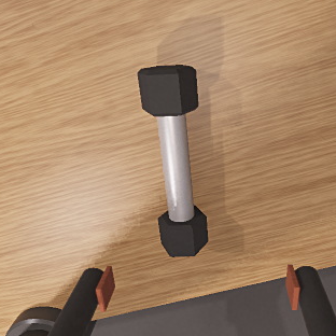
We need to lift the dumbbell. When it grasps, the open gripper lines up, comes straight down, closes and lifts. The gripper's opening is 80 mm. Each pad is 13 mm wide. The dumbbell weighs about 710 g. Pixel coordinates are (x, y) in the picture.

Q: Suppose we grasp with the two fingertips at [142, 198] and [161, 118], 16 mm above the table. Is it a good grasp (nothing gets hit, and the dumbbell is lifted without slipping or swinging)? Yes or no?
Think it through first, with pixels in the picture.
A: Way in: a finger hits the dumbbell at [157, 114].
Answer: No
